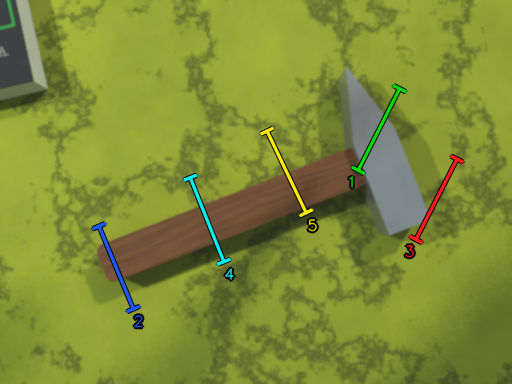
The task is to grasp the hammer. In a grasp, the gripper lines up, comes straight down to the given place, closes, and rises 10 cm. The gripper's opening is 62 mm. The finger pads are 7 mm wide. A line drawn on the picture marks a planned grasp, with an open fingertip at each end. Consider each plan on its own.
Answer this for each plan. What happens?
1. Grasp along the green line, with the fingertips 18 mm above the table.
A finger hits the hammer on the way in.
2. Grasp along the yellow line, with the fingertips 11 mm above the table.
It swings in the fingers, since they grip too far from its center of mass.
